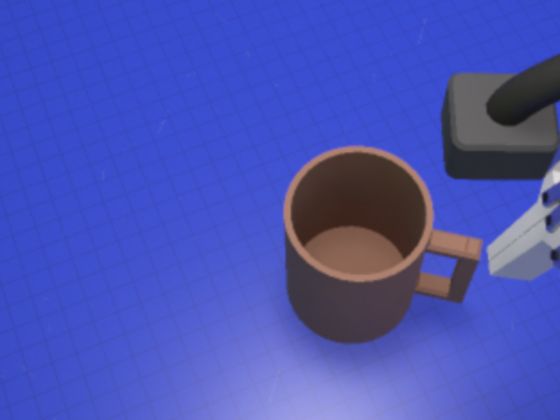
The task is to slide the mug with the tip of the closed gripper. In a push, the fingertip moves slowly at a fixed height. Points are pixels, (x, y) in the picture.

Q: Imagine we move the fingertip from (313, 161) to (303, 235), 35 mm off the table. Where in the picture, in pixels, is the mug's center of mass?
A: (364, 256)

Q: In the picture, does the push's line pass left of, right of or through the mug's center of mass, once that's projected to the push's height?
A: Left of it

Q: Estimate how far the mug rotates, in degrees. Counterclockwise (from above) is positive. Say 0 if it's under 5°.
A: 17
